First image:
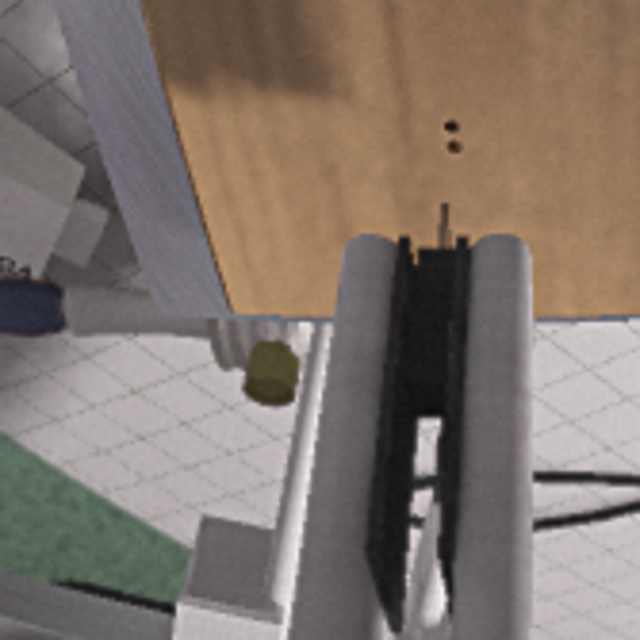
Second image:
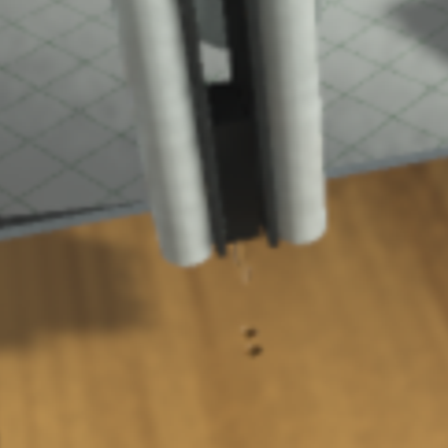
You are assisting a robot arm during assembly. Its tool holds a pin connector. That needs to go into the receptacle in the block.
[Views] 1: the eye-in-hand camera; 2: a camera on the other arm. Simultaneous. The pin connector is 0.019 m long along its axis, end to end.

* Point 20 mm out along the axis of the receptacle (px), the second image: [231, 184]
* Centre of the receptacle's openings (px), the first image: [451, 137]
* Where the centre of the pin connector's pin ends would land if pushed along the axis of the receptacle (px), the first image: [451, 137]
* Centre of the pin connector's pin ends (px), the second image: [242, 270]
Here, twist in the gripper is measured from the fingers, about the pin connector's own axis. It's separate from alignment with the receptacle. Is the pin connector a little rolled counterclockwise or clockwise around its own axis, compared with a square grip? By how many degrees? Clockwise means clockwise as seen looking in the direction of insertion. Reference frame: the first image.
Can't tell exactly from this view: probably between 20° clockwise and 13° counterclockwise. I'd look again from closer, or from another side.
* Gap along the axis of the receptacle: 10 mm
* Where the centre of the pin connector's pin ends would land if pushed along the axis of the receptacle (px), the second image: [250, 341]
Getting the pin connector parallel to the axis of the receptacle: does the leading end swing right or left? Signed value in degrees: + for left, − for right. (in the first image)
0
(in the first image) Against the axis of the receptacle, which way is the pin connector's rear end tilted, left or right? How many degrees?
0°
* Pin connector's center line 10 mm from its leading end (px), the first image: [439, 307]
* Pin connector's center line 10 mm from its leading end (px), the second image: [231, 187]
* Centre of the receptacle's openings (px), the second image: [250, 341]
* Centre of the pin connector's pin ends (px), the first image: [446, 216]
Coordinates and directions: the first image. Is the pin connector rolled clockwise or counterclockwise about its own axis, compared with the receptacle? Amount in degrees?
Hard to tell from this view: somewhere between 21° clockwise and 11° counterclockwise. I'd look again from closer, or from another side.
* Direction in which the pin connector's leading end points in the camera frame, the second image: [0.03, 0.70, 0.72]
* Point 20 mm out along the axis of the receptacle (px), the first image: [439, 310]
